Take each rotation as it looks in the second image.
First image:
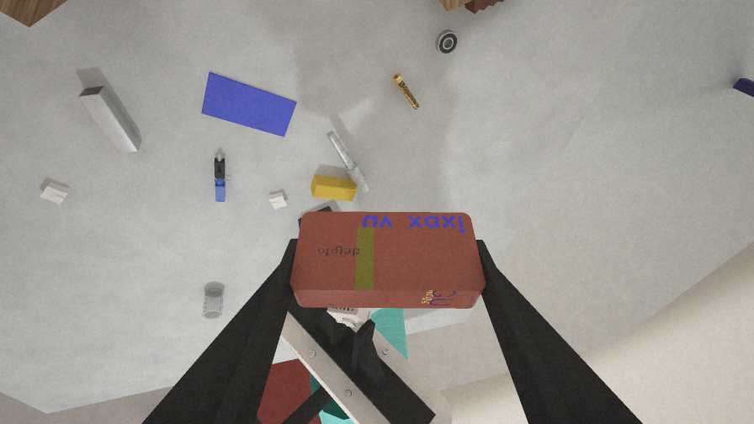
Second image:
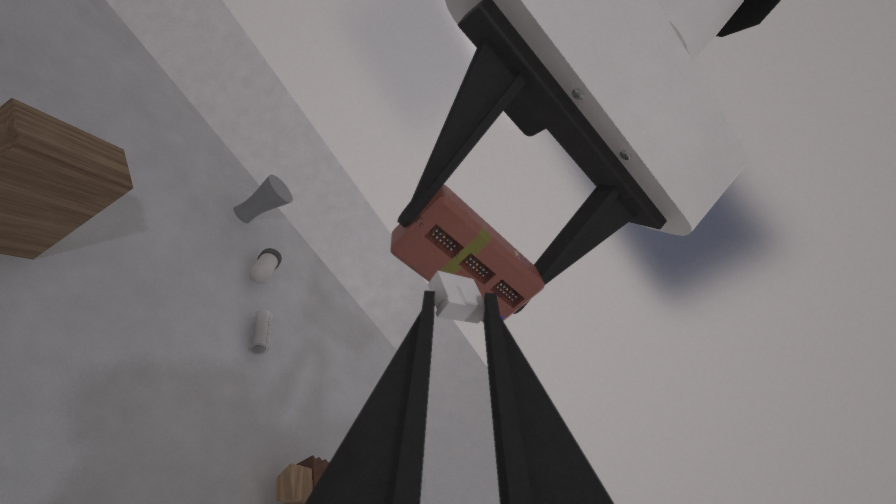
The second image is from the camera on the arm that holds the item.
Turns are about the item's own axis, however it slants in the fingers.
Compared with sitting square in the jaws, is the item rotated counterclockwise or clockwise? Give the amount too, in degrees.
Clockwise, 32°
